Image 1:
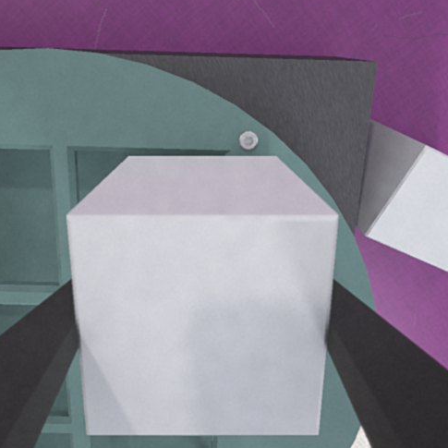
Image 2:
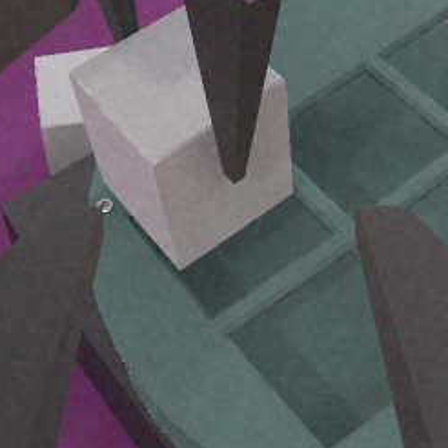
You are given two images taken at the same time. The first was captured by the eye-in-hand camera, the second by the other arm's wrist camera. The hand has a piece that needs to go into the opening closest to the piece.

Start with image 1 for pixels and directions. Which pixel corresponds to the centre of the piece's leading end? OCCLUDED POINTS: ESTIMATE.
(202, 224)
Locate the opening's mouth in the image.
(149, 225)
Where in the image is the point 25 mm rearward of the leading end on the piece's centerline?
(202, 253)
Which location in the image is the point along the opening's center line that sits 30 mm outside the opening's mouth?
(135, 260)
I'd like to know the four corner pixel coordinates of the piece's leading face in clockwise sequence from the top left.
(131, 158), (273, 158), (267, 285), (137, 285)
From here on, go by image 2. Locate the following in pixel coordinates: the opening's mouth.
(229, 222)
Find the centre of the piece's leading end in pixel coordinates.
(196, 188)
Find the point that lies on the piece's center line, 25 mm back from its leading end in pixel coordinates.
(188, 149)
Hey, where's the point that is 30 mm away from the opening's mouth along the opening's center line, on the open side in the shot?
(221, 175)
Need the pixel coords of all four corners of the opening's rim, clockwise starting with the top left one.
(129, 213), (245, 141), (334, 230), (211, 314)
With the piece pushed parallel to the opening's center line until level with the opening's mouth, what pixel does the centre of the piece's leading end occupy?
(196, 190)
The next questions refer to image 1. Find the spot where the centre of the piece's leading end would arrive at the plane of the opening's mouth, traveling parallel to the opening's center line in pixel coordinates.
(202, 223)
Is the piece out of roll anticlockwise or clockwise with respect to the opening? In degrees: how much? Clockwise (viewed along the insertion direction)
anticlockwise, 1.6°
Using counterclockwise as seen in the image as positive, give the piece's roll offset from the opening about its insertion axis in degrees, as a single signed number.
1.6
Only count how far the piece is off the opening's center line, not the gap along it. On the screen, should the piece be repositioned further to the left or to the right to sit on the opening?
It should be repositioned further to the left.
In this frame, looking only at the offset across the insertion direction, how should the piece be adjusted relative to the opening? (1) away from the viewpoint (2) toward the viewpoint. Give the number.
1
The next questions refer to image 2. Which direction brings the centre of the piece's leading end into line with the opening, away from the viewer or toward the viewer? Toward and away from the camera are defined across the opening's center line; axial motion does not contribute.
toward
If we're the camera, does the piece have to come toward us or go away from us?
toward us
